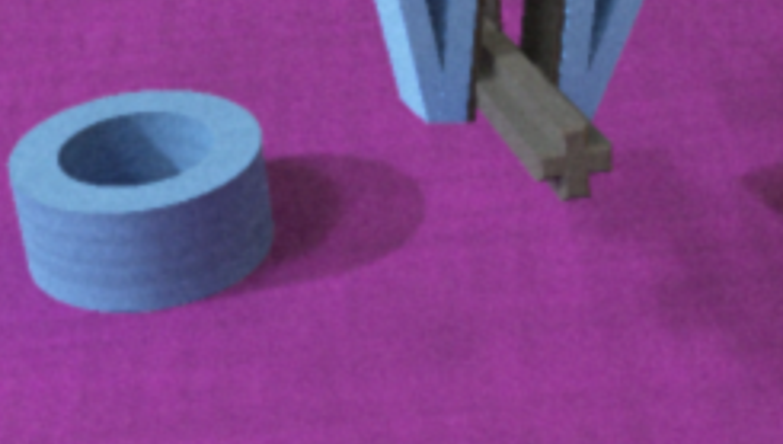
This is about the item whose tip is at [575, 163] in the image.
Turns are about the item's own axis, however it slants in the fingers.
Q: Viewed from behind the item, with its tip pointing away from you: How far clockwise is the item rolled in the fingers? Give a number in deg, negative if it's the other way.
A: 9
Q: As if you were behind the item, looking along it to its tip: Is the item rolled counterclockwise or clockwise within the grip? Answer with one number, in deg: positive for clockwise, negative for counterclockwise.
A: 9
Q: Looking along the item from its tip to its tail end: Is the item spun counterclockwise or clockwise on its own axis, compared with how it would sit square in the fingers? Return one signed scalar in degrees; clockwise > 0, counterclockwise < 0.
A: -9
